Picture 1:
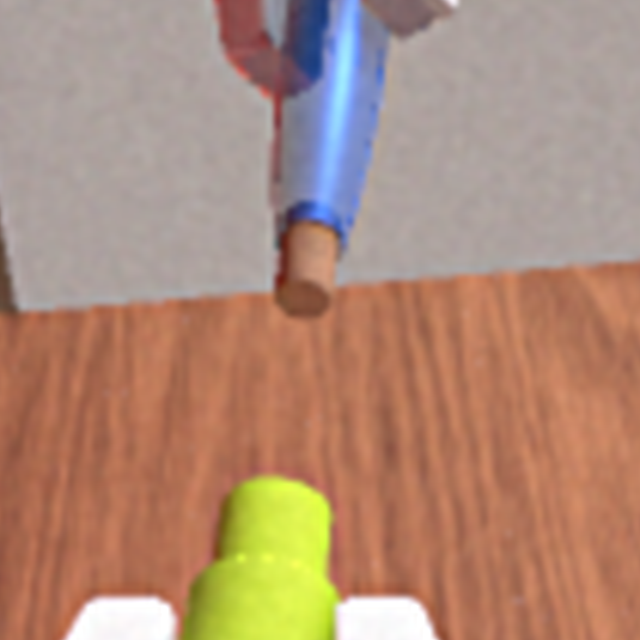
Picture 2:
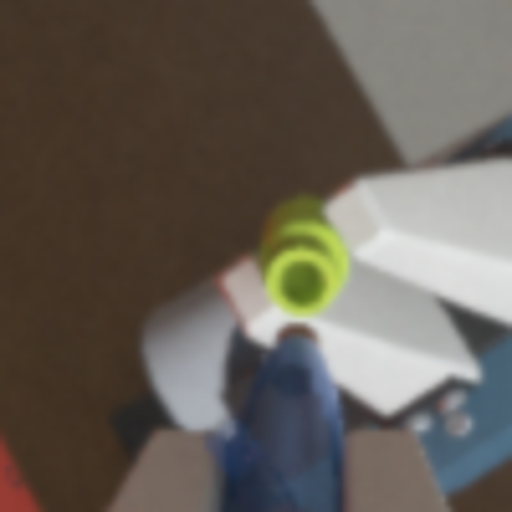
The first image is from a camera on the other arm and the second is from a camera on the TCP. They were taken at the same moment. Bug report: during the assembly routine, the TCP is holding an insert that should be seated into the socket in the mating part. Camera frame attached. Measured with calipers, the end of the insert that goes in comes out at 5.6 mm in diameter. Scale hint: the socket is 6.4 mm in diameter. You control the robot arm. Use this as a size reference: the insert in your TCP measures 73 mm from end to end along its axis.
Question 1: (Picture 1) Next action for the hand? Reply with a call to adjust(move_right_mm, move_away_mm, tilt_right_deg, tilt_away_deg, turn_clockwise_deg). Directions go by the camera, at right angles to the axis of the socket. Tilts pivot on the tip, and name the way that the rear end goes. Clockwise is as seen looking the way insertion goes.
adjust(0.0, 0.0, 0, 0, 0)
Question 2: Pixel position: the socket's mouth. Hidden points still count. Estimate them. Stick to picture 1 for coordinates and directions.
x=275, y=513
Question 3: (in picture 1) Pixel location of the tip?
x=302, y=299
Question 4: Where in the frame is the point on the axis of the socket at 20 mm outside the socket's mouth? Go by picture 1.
x=297, y=339
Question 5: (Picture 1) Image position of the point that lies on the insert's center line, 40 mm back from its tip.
x=335, y=34
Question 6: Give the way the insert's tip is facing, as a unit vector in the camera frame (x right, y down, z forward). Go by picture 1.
[-0.09, 0.68, -0.73]
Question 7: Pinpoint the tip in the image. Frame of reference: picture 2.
x=296, y=343
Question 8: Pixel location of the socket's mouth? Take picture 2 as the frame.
x=301, y=283
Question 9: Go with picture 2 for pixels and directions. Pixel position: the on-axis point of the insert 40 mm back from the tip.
x=285, y=480
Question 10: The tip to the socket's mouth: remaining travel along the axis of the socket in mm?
25 mm
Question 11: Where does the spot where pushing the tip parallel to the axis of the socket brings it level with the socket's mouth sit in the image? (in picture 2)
x=301, y=283
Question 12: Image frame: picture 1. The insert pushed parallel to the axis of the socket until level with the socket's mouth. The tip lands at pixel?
x=275, y=513
